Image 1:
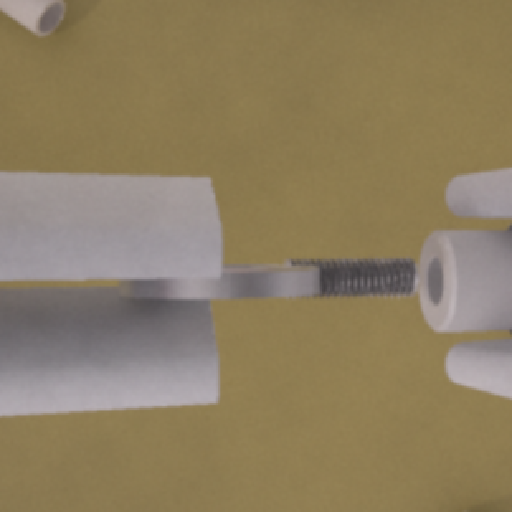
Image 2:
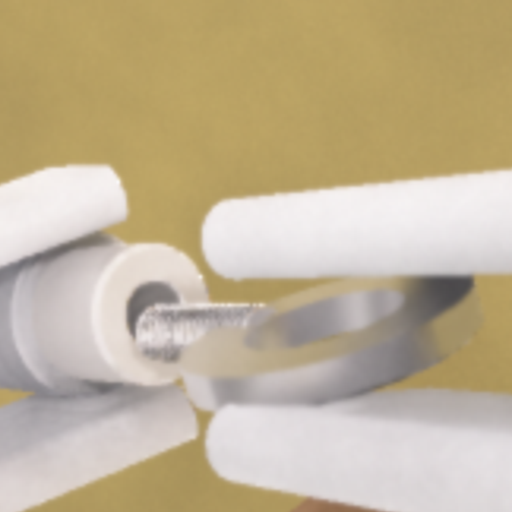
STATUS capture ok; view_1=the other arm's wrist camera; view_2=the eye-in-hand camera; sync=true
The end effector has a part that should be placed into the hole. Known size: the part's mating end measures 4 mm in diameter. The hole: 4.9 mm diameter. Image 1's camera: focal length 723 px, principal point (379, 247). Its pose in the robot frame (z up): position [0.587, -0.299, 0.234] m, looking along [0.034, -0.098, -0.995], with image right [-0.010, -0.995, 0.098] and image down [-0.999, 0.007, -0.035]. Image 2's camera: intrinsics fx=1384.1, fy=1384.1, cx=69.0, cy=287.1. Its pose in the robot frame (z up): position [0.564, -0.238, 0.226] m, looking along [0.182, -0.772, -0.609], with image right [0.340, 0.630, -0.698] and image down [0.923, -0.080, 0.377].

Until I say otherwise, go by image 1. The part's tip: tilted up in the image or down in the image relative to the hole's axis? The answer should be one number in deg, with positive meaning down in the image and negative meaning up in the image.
0.0
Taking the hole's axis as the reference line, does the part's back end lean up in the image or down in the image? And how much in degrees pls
0.0 degrees
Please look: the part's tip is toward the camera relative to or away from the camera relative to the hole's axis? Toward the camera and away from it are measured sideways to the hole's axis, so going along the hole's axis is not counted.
toward
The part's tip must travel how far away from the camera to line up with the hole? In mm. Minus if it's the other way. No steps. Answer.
2.2
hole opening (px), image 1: (433, 281)
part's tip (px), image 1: (412, 277)
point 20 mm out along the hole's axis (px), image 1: (234, 283)
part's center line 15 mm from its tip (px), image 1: (257, 279)
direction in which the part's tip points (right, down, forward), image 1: [0.96, 0.00, 0.27]
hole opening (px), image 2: (156, 314)
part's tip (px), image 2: (157, 333)
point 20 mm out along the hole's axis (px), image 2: (337, 317)
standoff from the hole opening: 3.1 mm
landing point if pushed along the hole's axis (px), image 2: (134, 332)
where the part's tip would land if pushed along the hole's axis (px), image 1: (441, 276)
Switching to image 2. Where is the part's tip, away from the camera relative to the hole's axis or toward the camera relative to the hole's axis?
toward
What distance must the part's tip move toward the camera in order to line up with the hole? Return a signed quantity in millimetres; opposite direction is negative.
-1.8
